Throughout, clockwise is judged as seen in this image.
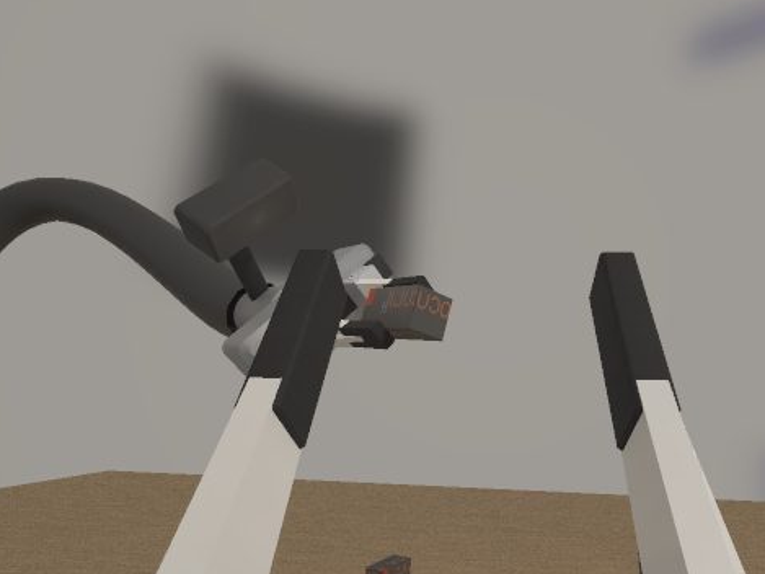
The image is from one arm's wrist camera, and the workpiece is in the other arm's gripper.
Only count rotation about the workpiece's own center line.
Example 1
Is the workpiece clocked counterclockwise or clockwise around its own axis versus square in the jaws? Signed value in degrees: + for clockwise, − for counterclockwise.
-31

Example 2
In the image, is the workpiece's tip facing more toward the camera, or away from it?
toward
